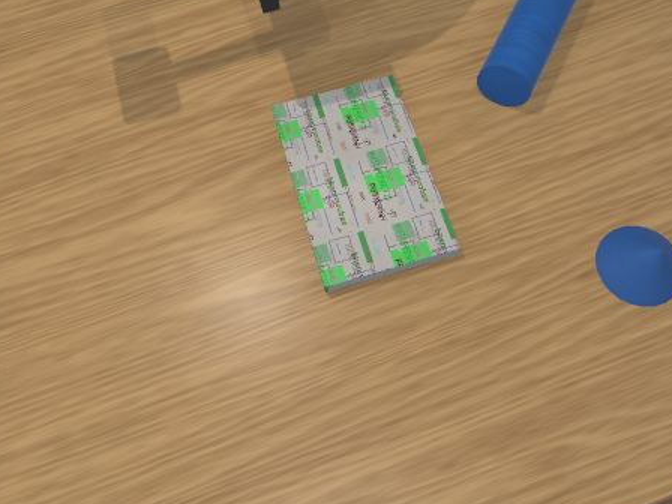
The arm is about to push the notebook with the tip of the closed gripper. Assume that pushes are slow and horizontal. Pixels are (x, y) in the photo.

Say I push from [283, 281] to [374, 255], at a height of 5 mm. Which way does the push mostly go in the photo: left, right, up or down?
right

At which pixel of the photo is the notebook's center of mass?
[360, 177]

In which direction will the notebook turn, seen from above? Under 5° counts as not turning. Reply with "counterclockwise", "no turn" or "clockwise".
counterclockwise
